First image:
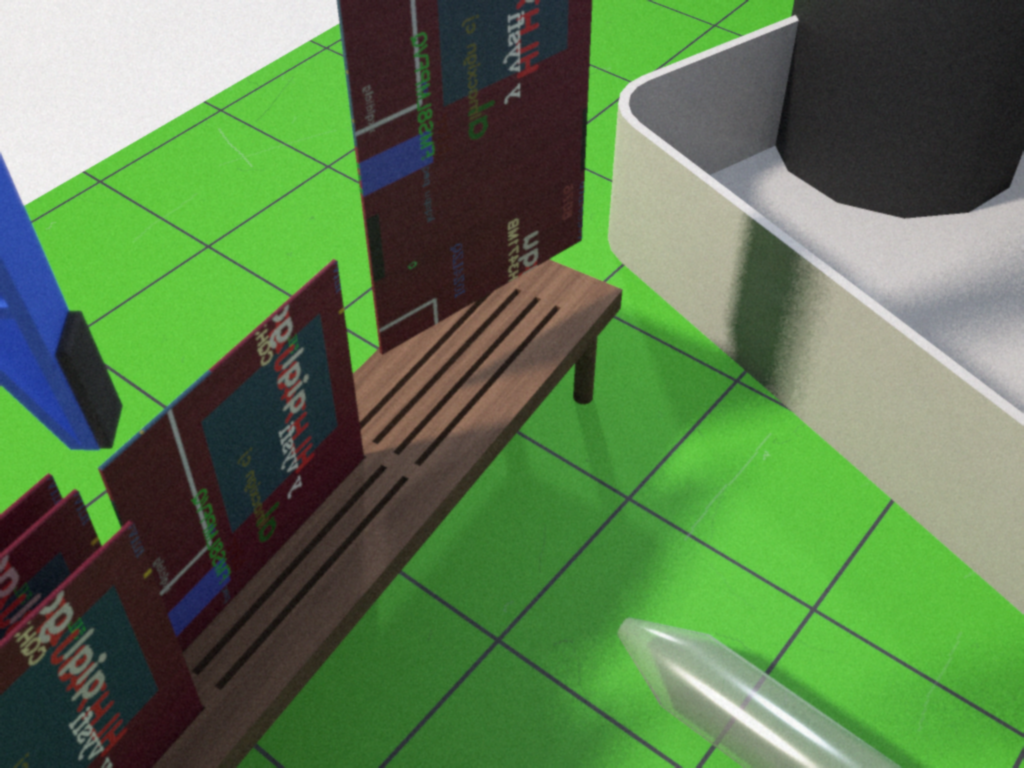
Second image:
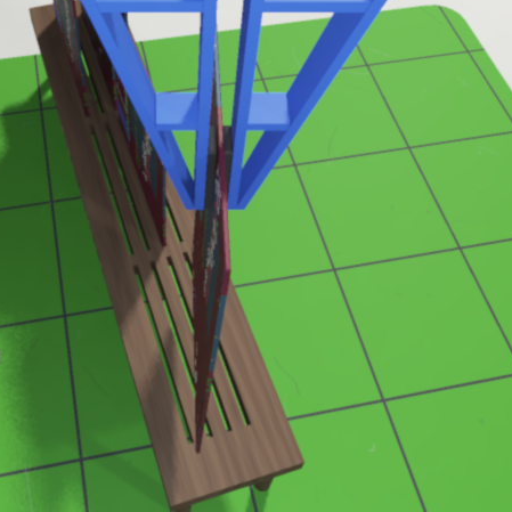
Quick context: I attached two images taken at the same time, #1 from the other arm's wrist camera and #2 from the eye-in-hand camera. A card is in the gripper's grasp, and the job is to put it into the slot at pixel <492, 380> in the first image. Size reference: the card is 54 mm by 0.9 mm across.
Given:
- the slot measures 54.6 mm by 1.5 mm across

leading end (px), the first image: [485, 294]
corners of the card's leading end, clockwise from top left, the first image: [385, 350], [574, 242], [577, 244], [388, 352]
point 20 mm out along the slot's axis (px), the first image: [491, 311]
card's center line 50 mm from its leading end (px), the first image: [479, 85]
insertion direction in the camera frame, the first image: [0.00, 0.69, 0.73]
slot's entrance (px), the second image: [160, 347]
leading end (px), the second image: [195, 345]
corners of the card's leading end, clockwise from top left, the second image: [191, 258], [195, 259], [199, 447], [195, 447]
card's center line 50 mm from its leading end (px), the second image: [206, 242]
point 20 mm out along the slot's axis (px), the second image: [160, 314]
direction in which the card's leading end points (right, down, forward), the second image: [-0.02, 0.61, 0.79]
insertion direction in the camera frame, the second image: [-0.01, 0.61, 0.79]
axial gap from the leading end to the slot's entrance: 15 mm
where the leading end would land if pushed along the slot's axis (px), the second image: [193, 367]
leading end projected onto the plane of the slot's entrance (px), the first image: [486, 345]
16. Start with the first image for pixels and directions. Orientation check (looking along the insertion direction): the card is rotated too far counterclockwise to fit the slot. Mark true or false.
False
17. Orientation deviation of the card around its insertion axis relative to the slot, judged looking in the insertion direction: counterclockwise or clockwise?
clockwise
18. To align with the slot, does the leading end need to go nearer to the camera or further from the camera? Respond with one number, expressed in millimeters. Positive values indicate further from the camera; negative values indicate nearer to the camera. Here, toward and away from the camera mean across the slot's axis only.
-11
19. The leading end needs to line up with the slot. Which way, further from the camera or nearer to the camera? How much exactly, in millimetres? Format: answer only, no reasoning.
nearer, 11 mm
